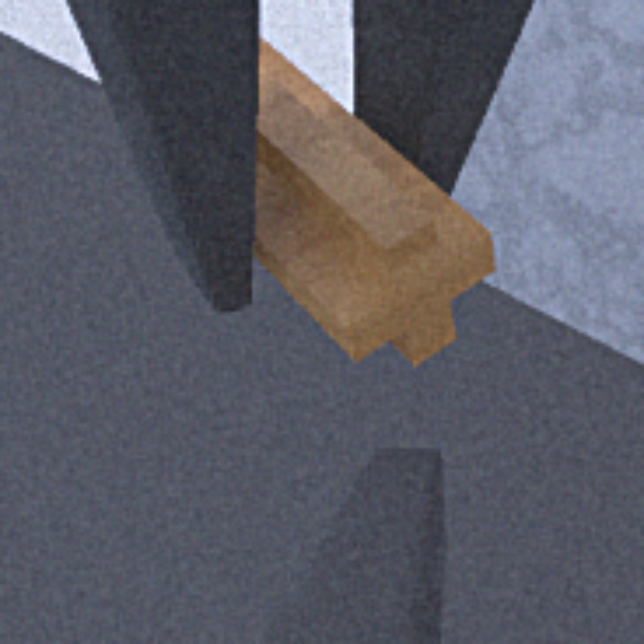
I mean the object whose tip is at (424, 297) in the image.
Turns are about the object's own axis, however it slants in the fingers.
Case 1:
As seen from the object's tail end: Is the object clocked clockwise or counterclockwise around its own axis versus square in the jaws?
clockwise
